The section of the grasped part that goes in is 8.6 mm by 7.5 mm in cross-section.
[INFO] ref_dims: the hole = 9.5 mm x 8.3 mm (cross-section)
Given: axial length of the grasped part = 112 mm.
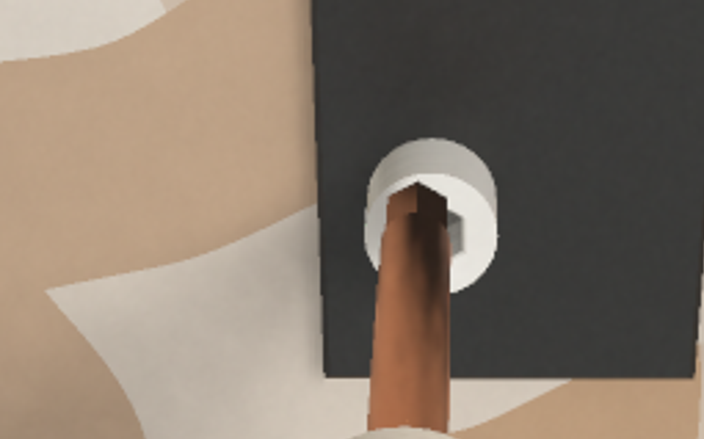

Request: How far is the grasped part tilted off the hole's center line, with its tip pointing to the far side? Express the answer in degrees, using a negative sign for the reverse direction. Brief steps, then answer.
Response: Tip at (417, 210)
50 mm back along its center line: (408, 408)
If it were straight, that would be at (408, 408)
The difference has a component of 0.0 px to the far side
At about 8.17 px/mm, that's 0.0 / 8.17 = 0.0 mm
Its rear end leans asin(0.0 / 50) = 0° that way
Answer: 0
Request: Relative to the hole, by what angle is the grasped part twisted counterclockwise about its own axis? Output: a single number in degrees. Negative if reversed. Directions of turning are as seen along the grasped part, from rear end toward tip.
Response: -2
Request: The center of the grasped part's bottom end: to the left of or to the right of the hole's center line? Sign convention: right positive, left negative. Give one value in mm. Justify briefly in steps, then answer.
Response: Tip at (417, 210), hole at (430, 235)
Gap along the axis ≈ 5.9 mm
Pushed straight in, it lands at (417, 191)
Its miss has a component of 14.5 px left
Scale that way ≈ 7.7 px/mm
Offset = 14.5 / 7.7 = 1.9 mm
Answer: -1.9
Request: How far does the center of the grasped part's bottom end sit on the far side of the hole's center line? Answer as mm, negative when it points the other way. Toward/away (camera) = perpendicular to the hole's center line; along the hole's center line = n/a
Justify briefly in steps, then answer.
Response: Tip at (417, 210), hole at (430, 235)
Gap along the axis ≈ 5.9 mm
Pushed straight in, it lands at (417, 191)
Its miss has a component of 43.7 px to the near side
Scale that way ≈ 7.13 px/mm
Offset = 43.7 / 7.13 = 6.1 mm
Answer: -6.1
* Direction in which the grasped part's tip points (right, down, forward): [0.01, -0.58, 0.82]
